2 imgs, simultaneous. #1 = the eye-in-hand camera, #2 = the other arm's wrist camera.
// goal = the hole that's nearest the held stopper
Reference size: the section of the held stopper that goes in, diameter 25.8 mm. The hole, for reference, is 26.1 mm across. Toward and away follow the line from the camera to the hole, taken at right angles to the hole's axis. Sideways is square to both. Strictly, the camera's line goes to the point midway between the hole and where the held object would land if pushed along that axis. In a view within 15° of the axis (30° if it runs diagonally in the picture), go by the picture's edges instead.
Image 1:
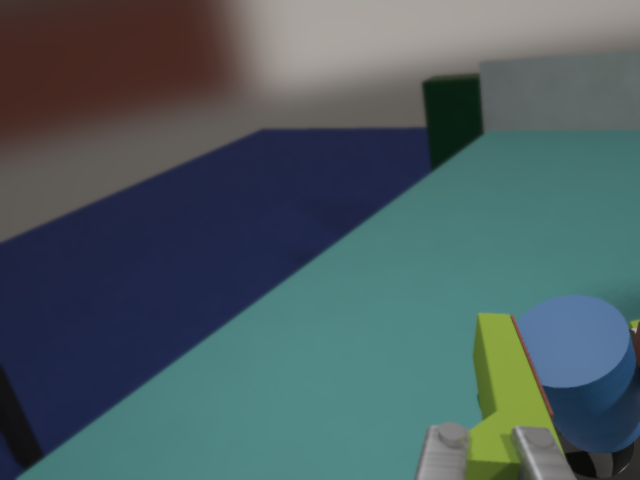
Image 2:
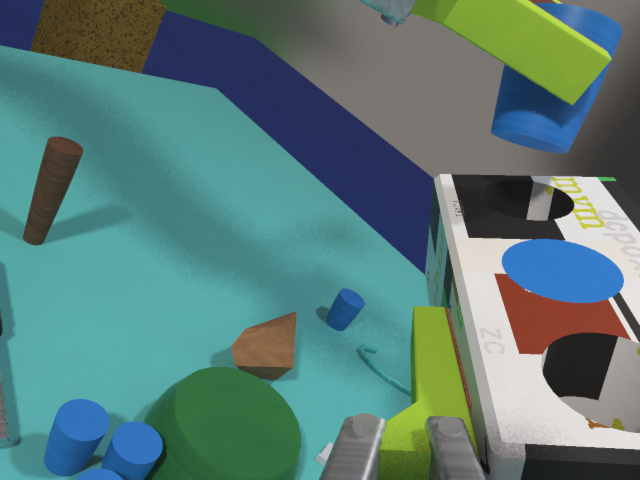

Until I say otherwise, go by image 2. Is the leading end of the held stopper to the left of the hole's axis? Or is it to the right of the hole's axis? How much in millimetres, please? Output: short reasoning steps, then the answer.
Leading end at [528, 142], hole at [526, 198]
Gap along the axis ≈ 16.6 mm
Pushed straight in, it lands at [519, 195]
Its miss has a component of 8.1 px to the left
Scale that way ≈ 3.59 px/mm
Offset = 8.1 / 3.59 = 2.3 mm
Answer: 2.3 mm left
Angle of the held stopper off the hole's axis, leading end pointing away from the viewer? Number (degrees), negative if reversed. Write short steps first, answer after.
If it were straight, the held stopper would be seen about 70° from end-on
It's seen about 98° from end-on
Its tail end leans 98 - 70 = 28° away from the viewer, so its leading end points toward the viewer
Answer: -28
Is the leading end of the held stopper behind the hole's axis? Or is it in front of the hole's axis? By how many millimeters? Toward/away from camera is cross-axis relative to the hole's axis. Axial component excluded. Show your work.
Image 2: leading end at [528, 142], hole at [526, 198]
Image 1: leading end at [599, 416], hole at [586, 432]
Let g be the gap along the axis, d the offset away from image 2's camera, and s the offset to the right in image 2
s ≈ -2.3 mm
In image 2 it looks 15.7 mm out along the axis: 0.9 g + 0.43 d = 15.7
In image 1 it looks 0.1 mm across the axis (right is positive): -0.8 d - 0.6 s = 0.1
Solving: g = 16.7 mm, d = 1.6 mm
Answer: 1.6 mm behind
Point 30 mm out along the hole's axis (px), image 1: [622, 388]
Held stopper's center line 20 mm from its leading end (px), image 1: [580, 372]
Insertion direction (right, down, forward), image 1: [0.05, 0.62, 0.78]
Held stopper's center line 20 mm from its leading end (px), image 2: [552, 72]
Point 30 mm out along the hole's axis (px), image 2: [545, 97]
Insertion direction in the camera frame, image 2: [0.01, 0.86, 0.51]
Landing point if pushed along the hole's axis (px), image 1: [581, 438]
